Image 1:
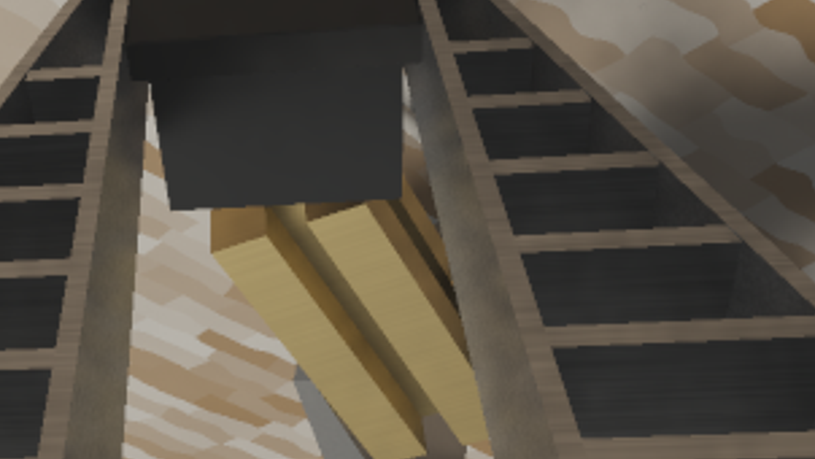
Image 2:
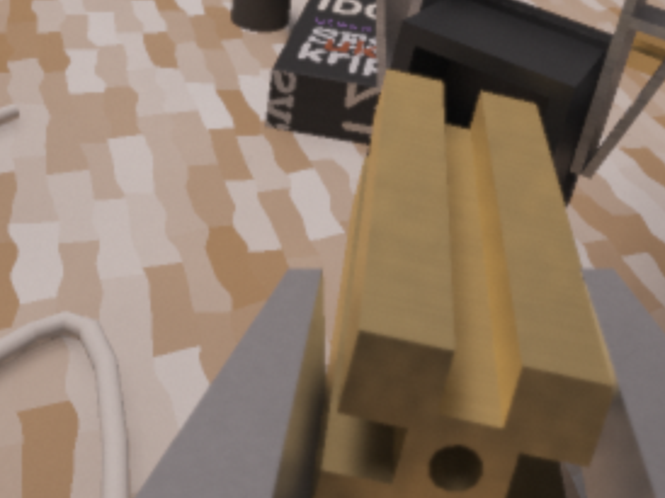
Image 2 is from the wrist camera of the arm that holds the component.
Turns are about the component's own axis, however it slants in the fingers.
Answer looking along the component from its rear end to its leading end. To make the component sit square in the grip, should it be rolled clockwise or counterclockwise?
Counterclockwise

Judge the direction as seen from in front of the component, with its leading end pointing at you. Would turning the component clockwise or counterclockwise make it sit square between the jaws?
Clockwise

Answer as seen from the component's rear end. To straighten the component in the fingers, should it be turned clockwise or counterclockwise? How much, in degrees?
Counterclockwise, 14 degrees

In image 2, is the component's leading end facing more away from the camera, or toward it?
Away
